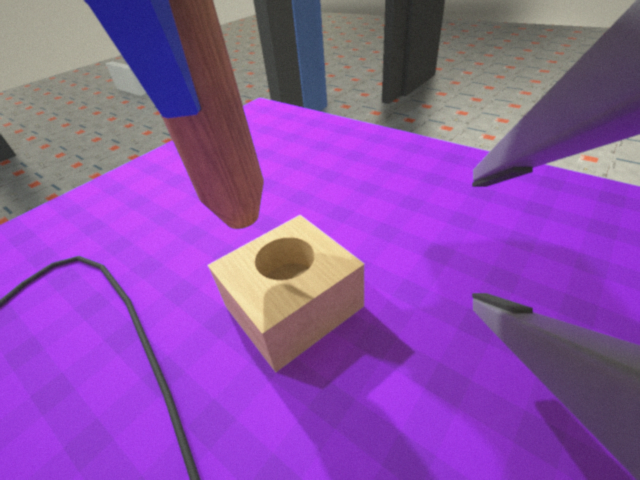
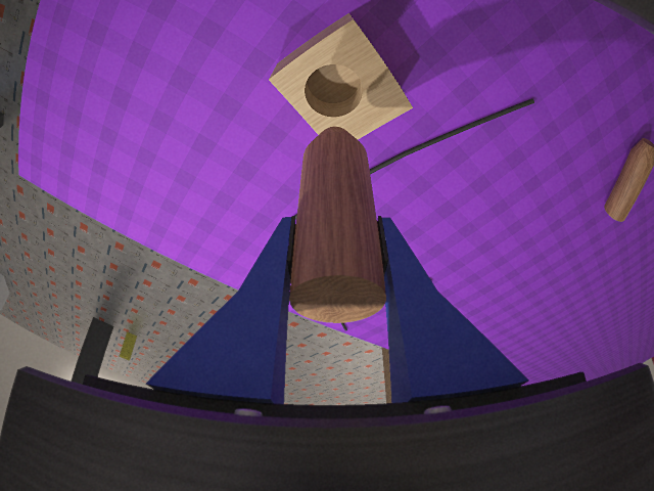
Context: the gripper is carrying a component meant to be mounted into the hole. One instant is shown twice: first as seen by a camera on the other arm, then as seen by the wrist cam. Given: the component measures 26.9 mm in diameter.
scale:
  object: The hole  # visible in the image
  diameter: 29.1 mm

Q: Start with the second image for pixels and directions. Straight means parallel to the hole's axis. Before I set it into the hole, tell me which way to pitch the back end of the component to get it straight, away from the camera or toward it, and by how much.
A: Toward the camera by 3°
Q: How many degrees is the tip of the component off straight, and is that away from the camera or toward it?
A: 3°, toward the camera
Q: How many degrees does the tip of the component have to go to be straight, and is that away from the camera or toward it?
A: 3°, away from the camera
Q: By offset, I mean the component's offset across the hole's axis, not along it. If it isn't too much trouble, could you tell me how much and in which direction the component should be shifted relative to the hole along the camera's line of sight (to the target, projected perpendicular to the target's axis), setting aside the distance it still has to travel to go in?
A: 14.4 mm toward the camera
